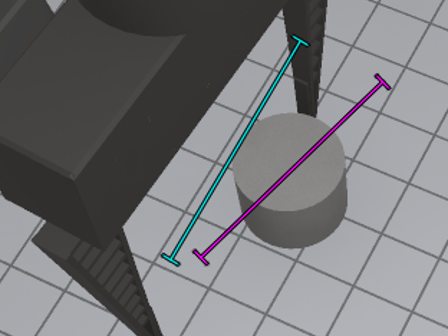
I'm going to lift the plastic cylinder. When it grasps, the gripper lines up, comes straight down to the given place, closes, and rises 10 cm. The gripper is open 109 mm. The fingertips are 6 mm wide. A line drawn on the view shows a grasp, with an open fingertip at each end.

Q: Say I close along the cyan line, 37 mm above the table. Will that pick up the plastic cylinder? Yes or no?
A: No
